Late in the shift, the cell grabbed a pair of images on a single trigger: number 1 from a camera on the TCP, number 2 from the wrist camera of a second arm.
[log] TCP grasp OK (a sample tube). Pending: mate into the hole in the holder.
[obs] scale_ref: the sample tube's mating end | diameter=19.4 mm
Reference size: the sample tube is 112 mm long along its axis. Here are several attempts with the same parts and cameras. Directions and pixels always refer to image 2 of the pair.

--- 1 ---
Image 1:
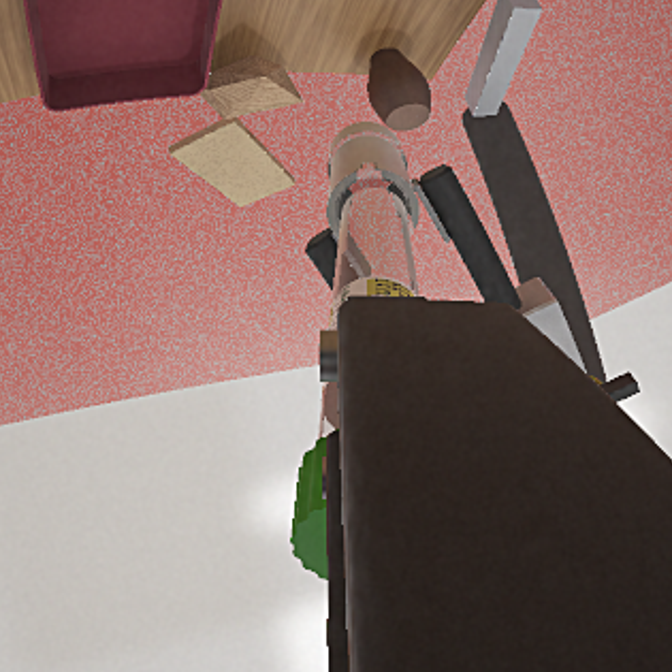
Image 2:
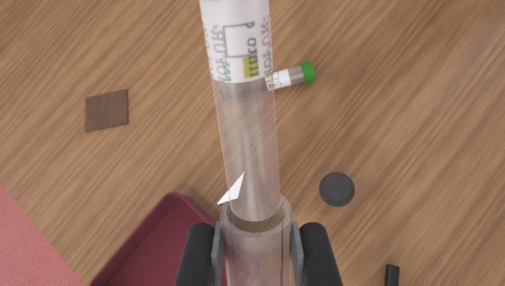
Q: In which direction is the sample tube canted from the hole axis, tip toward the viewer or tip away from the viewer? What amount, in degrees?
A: 0.9° away
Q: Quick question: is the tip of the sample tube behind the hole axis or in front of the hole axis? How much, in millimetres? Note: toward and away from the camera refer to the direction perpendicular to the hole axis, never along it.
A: 0.1 mm in front
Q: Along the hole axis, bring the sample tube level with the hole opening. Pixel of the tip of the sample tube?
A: (255, 211)

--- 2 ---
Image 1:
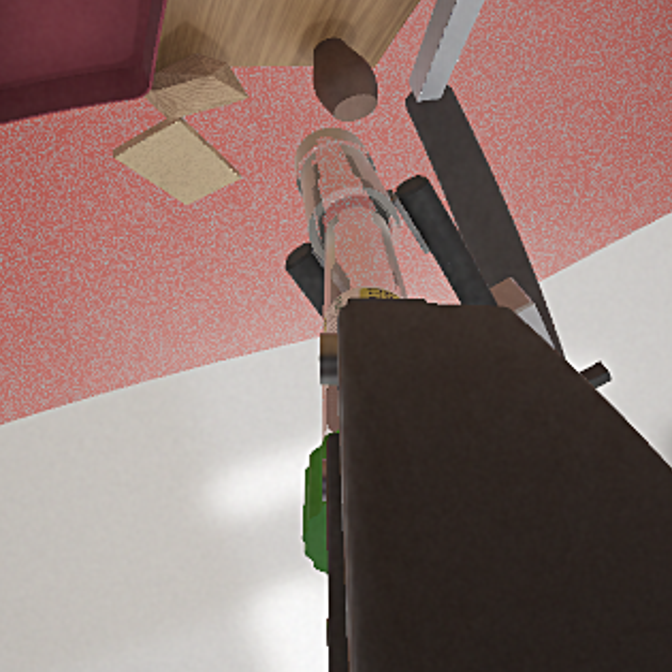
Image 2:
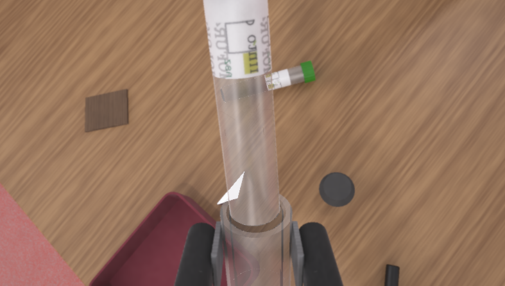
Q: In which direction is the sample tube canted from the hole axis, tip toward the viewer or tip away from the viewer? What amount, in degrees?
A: 6.5° toward
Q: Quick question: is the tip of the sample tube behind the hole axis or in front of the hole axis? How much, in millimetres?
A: 1.8 mm in front
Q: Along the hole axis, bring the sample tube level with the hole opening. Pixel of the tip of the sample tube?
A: (255, 214)

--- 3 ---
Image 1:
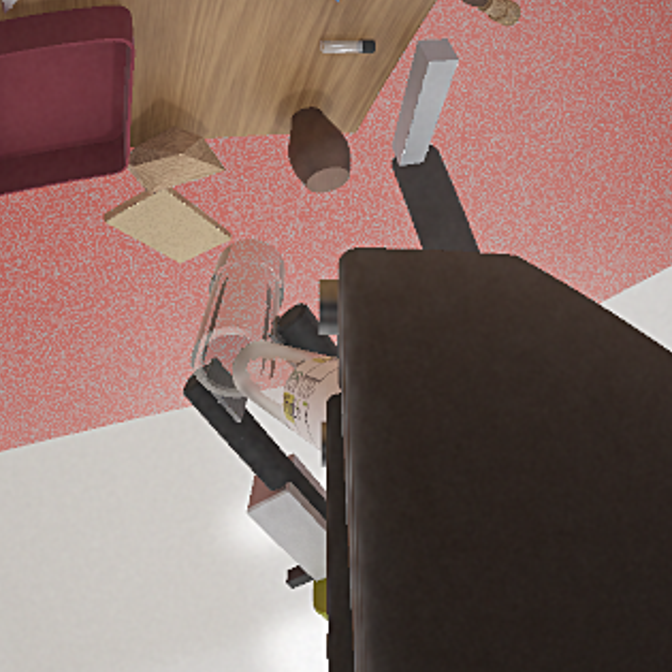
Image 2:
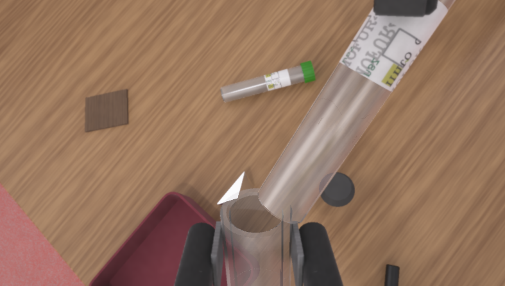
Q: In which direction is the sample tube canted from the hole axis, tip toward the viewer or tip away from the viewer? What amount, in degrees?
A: 12.6° toward
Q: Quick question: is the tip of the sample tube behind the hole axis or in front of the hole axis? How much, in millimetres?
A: 4.5 mm in front
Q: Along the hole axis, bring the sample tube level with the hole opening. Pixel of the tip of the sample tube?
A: (279, 218)

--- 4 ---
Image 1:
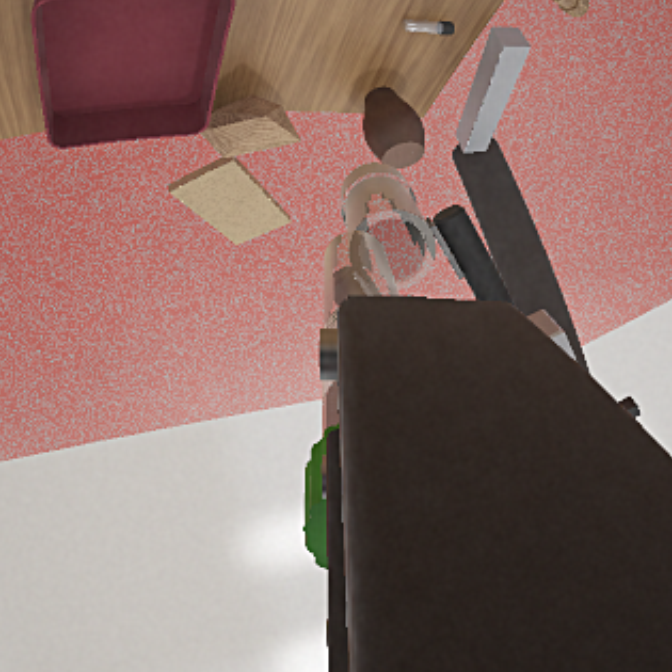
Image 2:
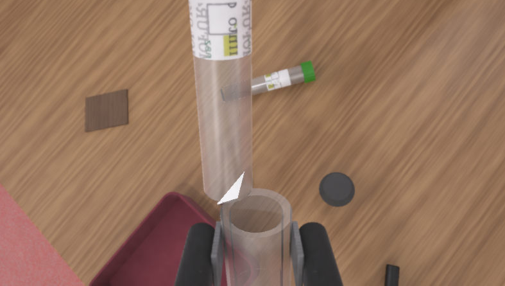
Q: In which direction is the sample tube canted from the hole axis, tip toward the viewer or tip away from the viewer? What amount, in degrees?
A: 2.1° toward
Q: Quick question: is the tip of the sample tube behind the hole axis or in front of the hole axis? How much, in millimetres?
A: 6.9 mm behind
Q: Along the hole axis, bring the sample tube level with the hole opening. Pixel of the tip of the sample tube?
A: (229, 201)
